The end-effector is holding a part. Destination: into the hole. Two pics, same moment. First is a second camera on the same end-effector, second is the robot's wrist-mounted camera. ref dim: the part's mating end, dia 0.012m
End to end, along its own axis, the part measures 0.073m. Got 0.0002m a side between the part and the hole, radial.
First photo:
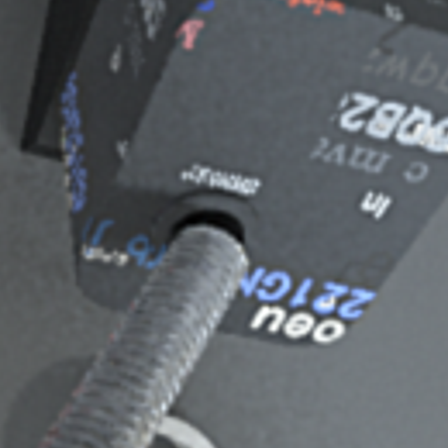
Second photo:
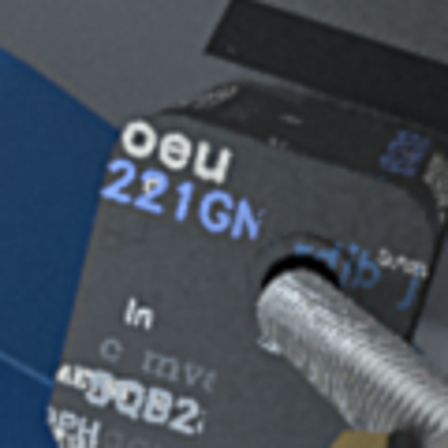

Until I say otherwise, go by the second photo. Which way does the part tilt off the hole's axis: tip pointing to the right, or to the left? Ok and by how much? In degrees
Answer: Left, 29°
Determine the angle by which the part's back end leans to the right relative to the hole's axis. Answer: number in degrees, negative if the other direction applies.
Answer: 29
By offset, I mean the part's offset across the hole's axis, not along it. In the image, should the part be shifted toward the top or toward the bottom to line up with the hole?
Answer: Toward the top
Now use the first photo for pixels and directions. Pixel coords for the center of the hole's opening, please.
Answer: [205, 240]
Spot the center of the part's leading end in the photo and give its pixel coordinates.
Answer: [210, 256]
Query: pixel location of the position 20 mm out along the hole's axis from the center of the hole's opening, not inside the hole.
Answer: [225, 330]
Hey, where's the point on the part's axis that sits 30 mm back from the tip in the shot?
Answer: [131, 385]
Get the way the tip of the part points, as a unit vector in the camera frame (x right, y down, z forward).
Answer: [0.48, -0.63, 0.62]
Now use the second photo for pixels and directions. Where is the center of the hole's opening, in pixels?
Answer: [301, 291]
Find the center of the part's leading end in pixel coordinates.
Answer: [295, 308]
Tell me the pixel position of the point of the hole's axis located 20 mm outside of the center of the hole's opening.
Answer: [273, 334]
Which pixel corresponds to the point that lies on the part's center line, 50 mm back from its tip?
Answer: [437, 436]
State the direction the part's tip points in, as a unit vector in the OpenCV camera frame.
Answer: [-0.45, -0.25, 0.86]
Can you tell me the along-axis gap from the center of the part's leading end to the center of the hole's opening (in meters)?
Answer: 0.0051 m
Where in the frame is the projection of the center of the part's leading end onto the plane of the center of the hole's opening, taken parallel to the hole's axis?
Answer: [302, 298]
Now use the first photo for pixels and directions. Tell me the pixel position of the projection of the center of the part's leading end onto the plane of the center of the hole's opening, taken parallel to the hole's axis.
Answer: [205, 235]
